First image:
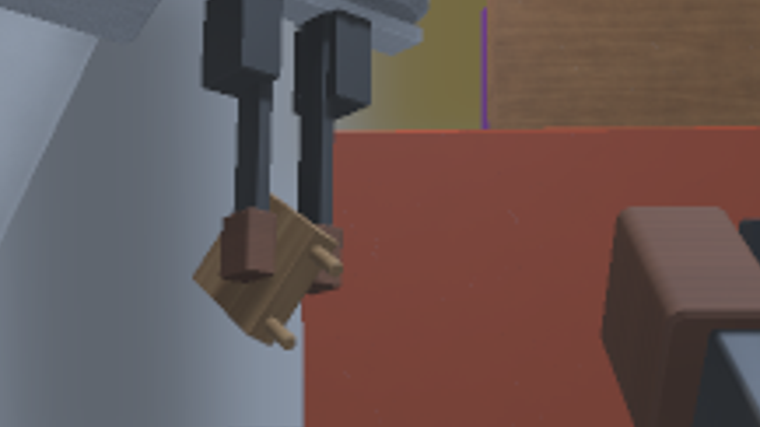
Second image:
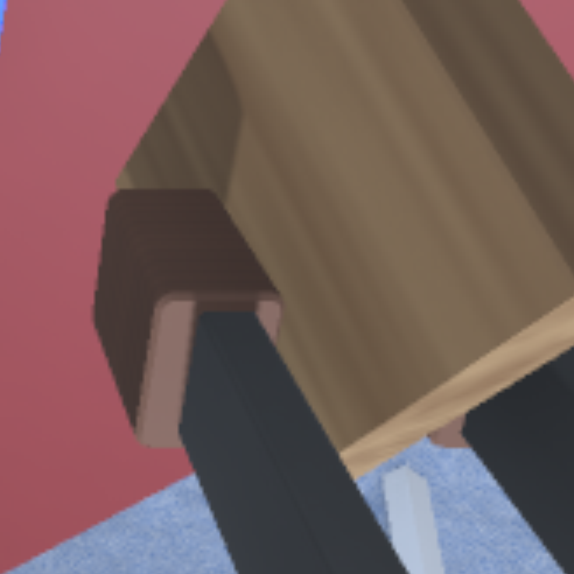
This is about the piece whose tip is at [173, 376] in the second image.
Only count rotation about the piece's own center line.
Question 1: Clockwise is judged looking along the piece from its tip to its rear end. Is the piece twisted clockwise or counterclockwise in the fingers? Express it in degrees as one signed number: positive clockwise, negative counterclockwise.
14.7
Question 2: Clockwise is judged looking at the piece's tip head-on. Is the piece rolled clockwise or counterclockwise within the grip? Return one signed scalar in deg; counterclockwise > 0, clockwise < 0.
-14.7
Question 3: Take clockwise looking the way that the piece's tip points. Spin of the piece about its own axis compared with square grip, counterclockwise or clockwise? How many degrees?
Counterclockwise, 14.7 degrees
